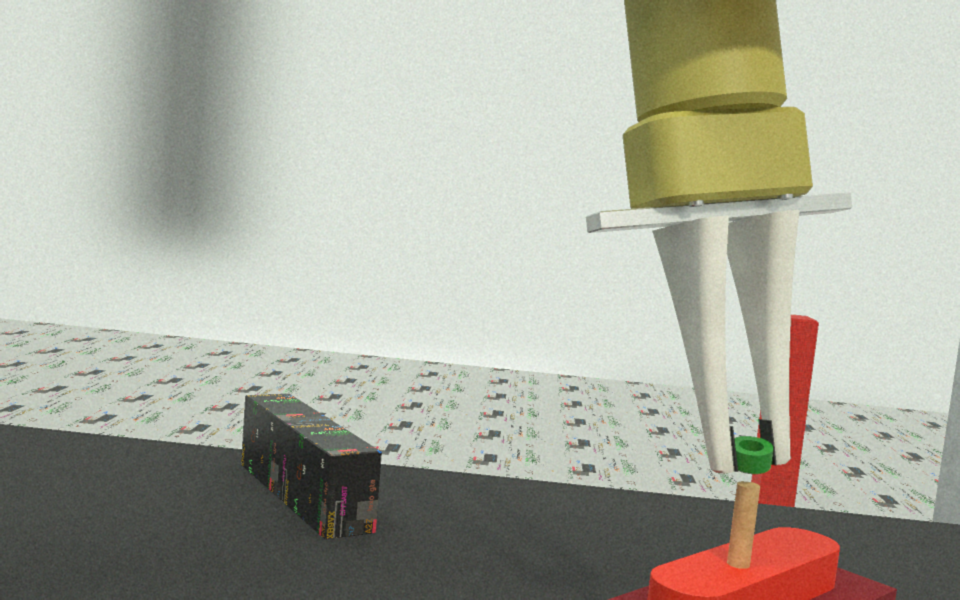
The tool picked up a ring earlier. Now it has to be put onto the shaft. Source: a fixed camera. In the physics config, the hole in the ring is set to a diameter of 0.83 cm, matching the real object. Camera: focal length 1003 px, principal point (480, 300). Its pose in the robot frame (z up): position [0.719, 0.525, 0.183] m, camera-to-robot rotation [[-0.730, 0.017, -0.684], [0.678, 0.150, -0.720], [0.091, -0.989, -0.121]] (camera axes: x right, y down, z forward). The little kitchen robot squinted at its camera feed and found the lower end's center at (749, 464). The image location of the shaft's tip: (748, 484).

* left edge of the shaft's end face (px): (737, 482)
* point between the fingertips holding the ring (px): (750, 467)
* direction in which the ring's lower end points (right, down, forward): [-0.01, 0.94, 0.33]
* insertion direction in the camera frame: [-0.09, 0.99, 0.12]
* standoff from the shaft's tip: 6.9 mm
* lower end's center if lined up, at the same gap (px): (750, 465)
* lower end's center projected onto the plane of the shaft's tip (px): (746, 483)
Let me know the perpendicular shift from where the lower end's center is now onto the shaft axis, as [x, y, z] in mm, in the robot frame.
[0.3, 0.9, 0.0]
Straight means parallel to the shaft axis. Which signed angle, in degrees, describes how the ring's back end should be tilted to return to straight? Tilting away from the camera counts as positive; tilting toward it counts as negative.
+13°
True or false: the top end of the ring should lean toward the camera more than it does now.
False
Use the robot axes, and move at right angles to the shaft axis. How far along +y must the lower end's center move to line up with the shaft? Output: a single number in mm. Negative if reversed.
0.9
